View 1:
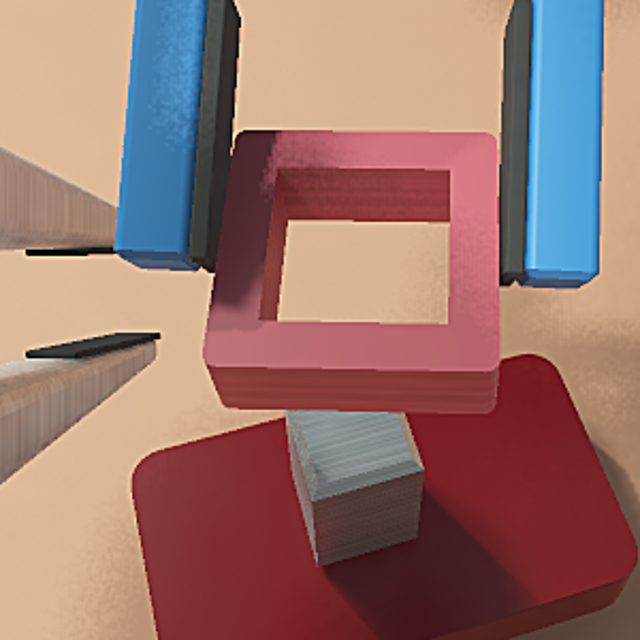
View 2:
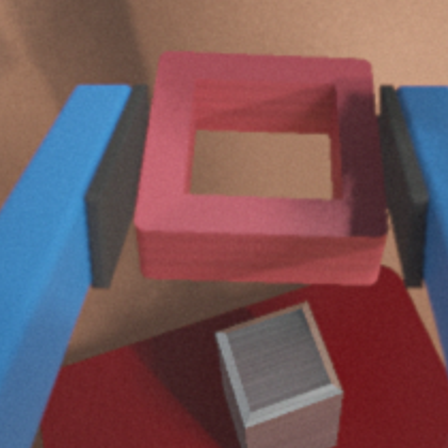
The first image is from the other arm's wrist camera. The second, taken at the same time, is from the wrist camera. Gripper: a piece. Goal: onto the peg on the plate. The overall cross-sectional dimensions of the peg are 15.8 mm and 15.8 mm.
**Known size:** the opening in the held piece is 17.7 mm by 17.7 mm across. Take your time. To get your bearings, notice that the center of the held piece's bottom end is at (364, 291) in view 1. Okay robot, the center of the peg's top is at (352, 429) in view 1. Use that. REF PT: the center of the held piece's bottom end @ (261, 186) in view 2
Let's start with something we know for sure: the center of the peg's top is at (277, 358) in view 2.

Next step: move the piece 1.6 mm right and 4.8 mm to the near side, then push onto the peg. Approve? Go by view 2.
No. Tilt the piece's tail end 3° left and 4° to the near side, pivoting on its lower end. Twist it 20° counterclockwise, as seen from its tail end. Then make that move, and push it straight on.
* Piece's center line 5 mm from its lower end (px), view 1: (361, 267)
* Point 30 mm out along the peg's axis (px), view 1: (351, 312)
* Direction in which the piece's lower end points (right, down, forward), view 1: [0.03, 0.54, 0.84]
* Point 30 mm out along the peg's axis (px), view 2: (276, 266)
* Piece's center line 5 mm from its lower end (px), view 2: (262, 161)
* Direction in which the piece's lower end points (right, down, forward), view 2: [-0.06, 0.73, 0.69]
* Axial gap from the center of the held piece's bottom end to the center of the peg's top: 41.7 mm
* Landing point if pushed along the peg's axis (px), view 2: (266, 329)
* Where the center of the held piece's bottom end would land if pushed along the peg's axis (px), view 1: (363, 462)
